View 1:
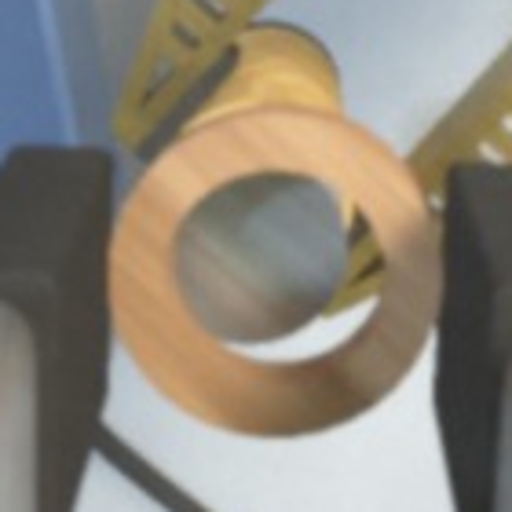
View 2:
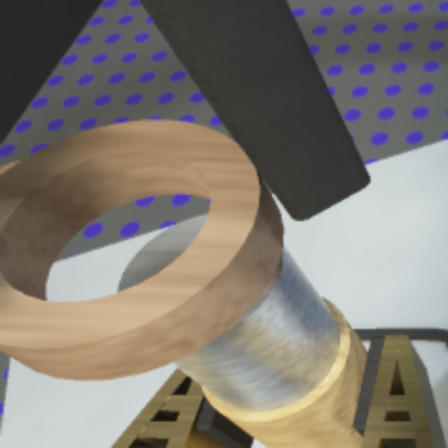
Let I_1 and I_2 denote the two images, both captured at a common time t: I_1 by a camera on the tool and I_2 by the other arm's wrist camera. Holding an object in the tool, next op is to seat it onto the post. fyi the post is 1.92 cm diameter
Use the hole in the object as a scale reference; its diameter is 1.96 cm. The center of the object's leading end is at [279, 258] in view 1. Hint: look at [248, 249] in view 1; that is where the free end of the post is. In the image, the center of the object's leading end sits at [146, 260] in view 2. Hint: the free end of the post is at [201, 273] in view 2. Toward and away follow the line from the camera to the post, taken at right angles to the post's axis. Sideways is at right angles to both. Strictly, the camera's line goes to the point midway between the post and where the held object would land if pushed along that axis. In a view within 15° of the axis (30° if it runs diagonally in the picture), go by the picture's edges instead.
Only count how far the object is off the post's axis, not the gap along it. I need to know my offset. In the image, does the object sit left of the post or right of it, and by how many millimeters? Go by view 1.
Right of it, 3.1 mm
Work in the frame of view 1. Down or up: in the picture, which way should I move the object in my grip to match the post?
down
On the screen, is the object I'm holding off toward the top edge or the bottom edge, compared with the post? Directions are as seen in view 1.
top
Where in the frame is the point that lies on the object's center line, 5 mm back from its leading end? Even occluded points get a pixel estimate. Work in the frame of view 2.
[119, 232]
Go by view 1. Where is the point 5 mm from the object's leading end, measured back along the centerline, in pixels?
[276, 273]
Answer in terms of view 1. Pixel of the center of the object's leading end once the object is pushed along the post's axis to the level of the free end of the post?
[280, 239]
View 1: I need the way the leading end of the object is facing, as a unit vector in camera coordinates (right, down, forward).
[-0.02, -0.14, 0.99]
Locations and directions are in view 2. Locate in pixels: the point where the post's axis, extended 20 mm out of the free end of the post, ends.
[92, 158]
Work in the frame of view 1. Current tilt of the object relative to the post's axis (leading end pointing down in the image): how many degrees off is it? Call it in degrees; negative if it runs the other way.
1
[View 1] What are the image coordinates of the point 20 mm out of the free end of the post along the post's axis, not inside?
[240, 311]
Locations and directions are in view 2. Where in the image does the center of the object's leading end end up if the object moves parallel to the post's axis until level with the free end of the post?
[180, 293]
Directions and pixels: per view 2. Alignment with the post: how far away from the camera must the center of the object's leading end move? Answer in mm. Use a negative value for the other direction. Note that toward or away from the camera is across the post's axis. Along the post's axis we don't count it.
0.5
